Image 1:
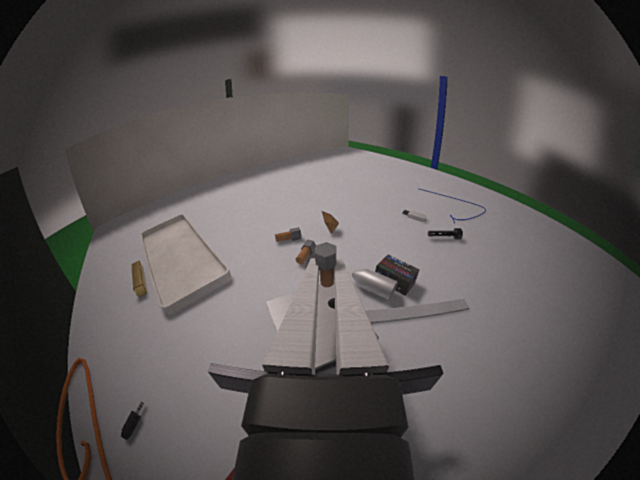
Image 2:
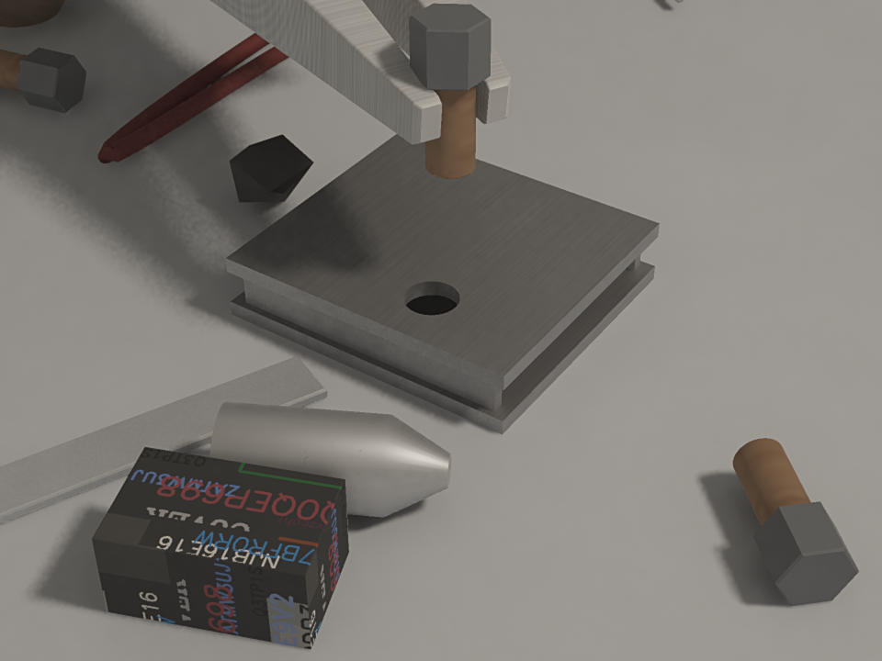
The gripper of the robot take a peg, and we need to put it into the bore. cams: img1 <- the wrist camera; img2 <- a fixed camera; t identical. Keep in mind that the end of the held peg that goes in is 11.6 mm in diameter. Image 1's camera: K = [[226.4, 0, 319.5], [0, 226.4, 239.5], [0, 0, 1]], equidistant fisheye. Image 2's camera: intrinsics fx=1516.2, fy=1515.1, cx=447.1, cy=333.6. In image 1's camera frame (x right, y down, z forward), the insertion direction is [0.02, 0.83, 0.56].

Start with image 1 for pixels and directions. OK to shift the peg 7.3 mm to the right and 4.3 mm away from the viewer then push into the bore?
Not yet. Swing the peg's tail end 4° away from the viewer, pivoting on its tip. Then make that move, and slide it straight in.
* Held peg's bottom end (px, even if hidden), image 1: [327, 282]
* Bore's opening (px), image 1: [334, 303]
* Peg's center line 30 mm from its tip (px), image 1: [326, 256]
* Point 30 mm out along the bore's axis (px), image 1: [335, 280]
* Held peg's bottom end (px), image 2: [450, 168]
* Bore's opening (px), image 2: [431, 298]
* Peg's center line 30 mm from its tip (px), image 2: [450, 46]
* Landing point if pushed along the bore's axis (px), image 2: [450, 280]
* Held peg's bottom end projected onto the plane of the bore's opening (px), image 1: [327, 306]
